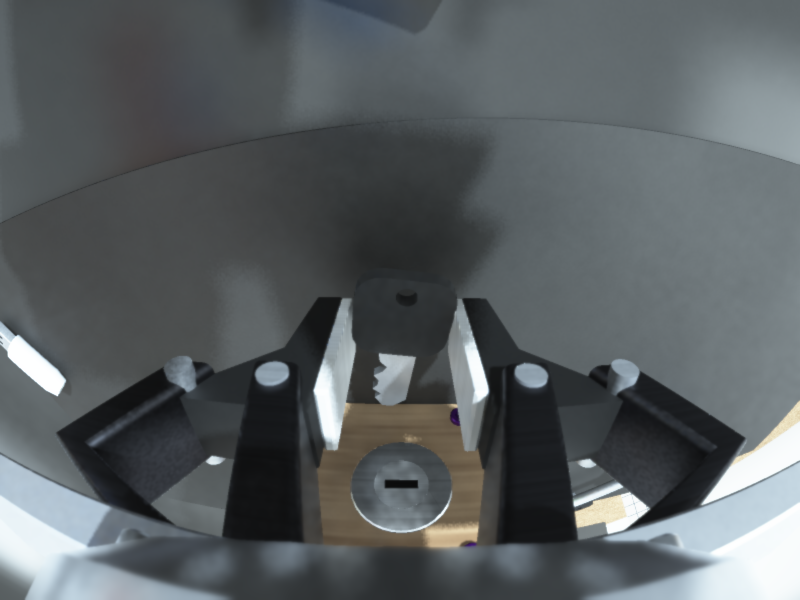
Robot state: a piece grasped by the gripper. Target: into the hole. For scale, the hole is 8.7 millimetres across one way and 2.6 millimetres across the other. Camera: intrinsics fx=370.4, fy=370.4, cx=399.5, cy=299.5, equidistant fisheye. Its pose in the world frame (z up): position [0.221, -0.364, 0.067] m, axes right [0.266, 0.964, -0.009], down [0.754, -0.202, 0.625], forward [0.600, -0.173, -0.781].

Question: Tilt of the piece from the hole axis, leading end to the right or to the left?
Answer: Left

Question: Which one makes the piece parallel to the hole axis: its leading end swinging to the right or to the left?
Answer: Right

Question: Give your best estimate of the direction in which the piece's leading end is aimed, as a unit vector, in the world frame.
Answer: [0.92, -0.39, 0.00]

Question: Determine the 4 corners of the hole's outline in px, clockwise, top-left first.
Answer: (384, 479), (418, 479), (418, 488), (384, 488)

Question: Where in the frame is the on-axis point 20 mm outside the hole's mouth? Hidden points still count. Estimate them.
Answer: (401, 449)

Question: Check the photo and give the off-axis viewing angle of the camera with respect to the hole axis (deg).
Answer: 23 deg

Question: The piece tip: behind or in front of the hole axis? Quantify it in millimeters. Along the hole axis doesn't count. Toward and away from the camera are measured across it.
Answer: Behind, 14.6 mm

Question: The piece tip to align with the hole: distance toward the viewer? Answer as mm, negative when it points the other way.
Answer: 14.6

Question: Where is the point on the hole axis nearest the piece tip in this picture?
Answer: (401, 454)

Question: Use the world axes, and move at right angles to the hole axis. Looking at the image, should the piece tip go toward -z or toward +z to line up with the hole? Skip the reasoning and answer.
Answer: +z

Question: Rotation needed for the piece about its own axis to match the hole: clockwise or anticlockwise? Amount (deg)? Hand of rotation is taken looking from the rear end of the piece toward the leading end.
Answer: 0 deg

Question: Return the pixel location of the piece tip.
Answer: (387, 401)

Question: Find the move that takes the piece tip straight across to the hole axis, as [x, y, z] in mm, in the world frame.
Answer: [1.0, 3.5, 14.5]

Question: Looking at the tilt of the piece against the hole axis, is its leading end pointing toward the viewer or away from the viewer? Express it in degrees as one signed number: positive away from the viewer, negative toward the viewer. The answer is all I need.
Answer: 0

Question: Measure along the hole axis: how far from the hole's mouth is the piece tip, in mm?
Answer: 17.7 mm

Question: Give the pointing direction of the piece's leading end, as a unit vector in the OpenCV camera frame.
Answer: [-0.13, 0.77, 0.62]

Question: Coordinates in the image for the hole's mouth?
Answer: (401, 484)

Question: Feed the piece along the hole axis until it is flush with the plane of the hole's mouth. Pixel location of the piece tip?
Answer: (388, 437)

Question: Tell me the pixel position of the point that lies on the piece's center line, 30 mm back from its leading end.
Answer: (403, 309)

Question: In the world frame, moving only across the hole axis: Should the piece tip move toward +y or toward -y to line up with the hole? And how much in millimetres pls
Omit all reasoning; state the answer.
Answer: +y, 3.5 mm

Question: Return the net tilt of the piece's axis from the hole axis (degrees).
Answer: 7 deg
